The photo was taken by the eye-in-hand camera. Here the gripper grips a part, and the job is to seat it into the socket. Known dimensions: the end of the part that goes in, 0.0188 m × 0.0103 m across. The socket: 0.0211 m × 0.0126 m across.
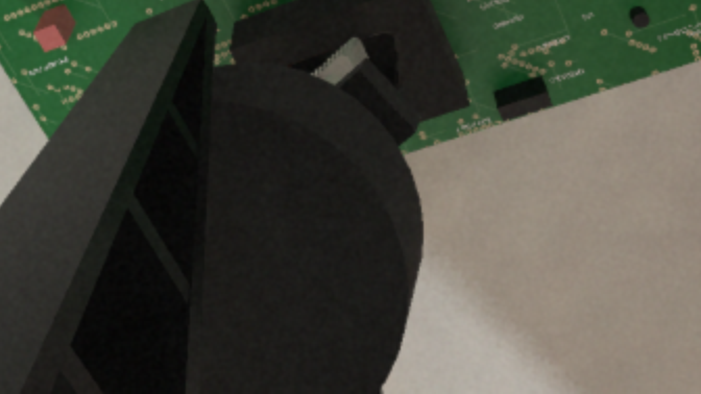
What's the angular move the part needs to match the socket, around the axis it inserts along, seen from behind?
23 degrees clockwise
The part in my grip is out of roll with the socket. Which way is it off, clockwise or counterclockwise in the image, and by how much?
Counterclockwise, by 23°.
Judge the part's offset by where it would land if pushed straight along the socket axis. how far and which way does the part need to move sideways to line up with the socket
2.0 mm right
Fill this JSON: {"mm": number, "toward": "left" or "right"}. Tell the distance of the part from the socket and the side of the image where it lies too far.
{"mm": 2.0, "toward": "left"}
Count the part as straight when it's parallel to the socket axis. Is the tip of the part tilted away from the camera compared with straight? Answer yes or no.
yes
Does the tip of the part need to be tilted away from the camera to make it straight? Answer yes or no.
no
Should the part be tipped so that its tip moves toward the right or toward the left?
Its tip should move toward the left.
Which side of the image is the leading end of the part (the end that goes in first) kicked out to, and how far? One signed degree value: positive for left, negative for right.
-11°
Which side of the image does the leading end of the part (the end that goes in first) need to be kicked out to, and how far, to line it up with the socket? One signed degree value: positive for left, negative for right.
11°
